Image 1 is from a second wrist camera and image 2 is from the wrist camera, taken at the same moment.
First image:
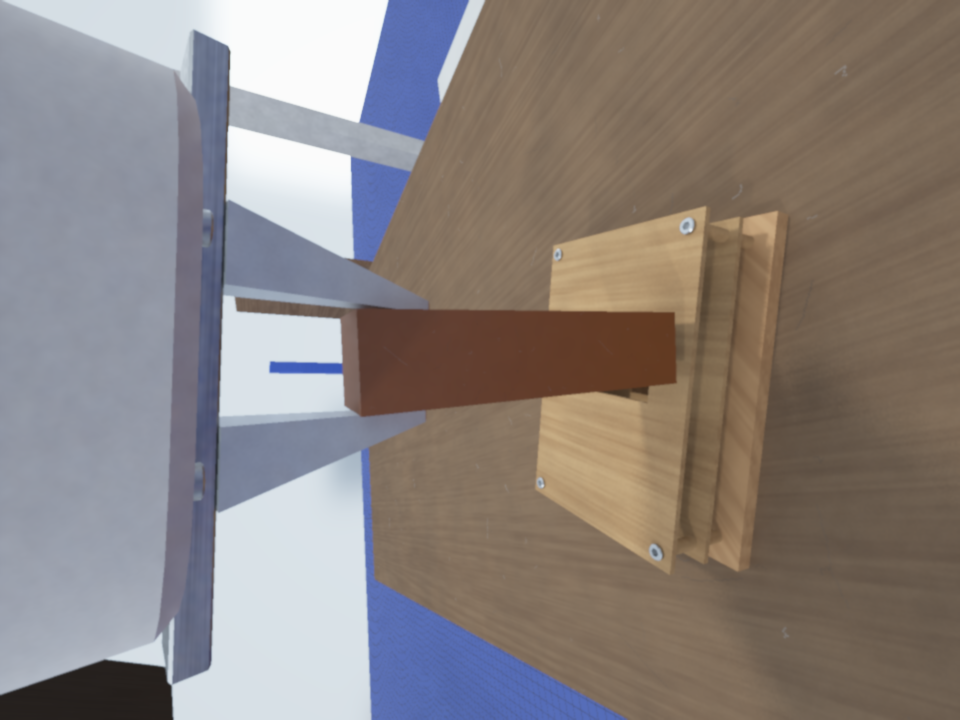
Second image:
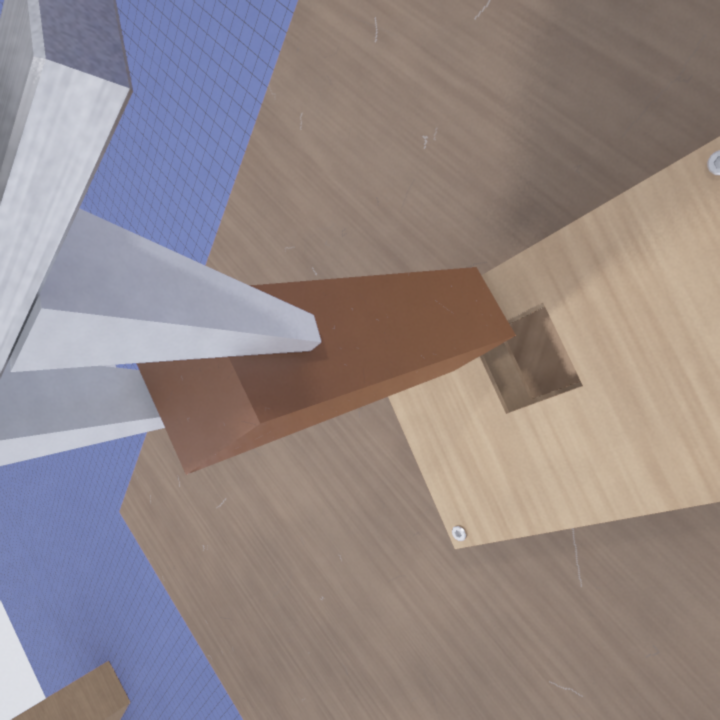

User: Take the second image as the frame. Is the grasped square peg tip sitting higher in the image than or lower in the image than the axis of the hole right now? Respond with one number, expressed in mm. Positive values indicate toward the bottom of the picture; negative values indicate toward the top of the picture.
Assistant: -17.3
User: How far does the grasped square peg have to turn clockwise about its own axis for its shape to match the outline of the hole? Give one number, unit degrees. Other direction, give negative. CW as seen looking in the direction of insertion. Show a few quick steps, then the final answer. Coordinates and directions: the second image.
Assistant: Across its tip, its midline runs from (446,287) to (483,354)
Matched to the hole, that would run from (449,286) to (481,355)
So it's rolled about 5° anticlockwise
=> 5
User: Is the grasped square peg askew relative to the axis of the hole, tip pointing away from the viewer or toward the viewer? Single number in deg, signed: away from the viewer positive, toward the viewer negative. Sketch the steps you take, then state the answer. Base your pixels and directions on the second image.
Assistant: If it were straight, the grasped square peg would be seen about 31° from end-on
It's seen about 27° from end-on
Its tail end leans 31 - 27 = 4° toward the viewer, so its tip points away from the viewer
=> 4
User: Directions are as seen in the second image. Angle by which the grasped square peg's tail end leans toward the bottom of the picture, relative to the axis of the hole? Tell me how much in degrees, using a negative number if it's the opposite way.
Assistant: 0
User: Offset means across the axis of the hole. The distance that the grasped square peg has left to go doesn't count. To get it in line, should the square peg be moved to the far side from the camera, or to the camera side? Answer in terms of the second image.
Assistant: To the camera side, 8.9 mm.
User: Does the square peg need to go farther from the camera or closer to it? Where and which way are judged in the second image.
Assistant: Closer to the camera, by 8.9 mm.
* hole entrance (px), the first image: (623,364)
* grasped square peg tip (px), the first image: (646,348)
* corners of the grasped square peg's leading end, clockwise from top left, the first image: (620,318), (674,311), (676,383), (622,380)
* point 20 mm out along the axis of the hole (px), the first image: (584,363)
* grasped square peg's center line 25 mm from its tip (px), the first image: (591,351)
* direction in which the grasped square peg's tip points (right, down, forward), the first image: [0.89, -0.05, 0.45]
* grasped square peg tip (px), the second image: (465,320)
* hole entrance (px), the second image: (523,360)
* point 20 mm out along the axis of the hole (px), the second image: (492,374)
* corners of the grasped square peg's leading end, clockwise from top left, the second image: (419,307), (476,266), (516,335), (454,371)
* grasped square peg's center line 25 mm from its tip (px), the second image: (423,330)
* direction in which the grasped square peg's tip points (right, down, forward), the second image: [0.61, -0.17, 0.78]
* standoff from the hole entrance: 8.8 mm
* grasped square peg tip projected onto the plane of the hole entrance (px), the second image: (479,316)
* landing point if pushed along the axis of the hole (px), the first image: (663,349)
